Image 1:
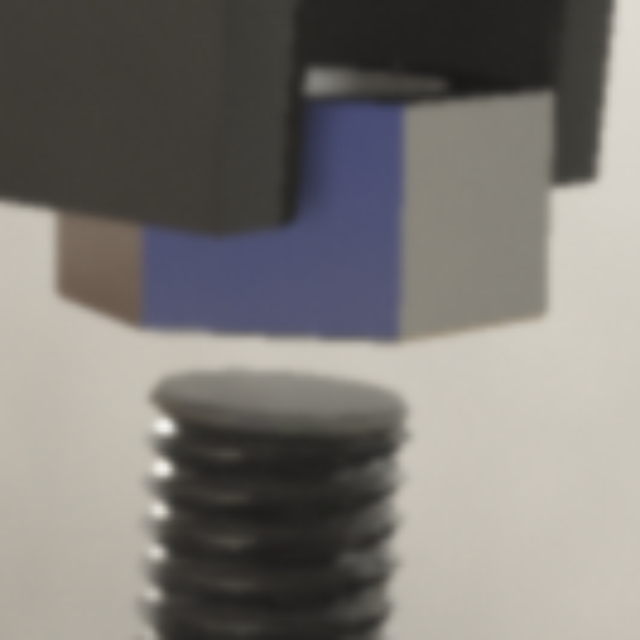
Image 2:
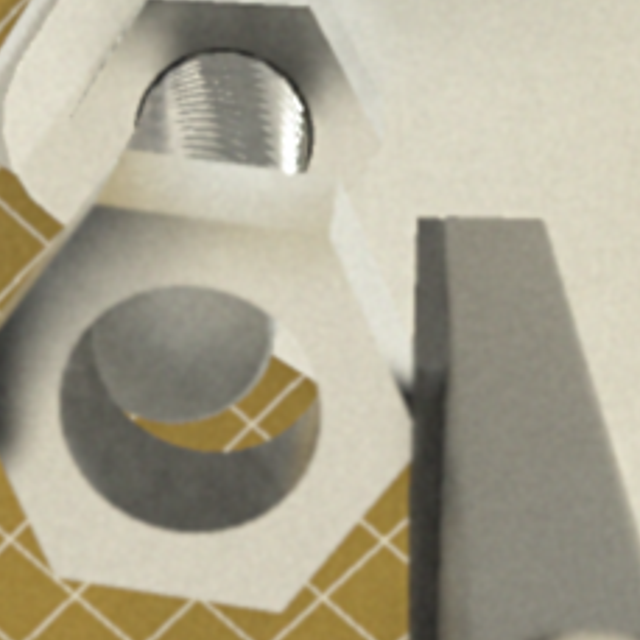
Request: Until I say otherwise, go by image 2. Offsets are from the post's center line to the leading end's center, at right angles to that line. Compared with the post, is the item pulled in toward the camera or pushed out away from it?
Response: Pulled in

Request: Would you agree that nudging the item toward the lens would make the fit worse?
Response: Yes

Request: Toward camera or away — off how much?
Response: 2 mm toward the camera.

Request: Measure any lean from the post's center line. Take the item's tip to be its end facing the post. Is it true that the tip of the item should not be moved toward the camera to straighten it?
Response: No

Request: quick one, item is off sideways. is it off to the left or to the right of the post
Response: to the right
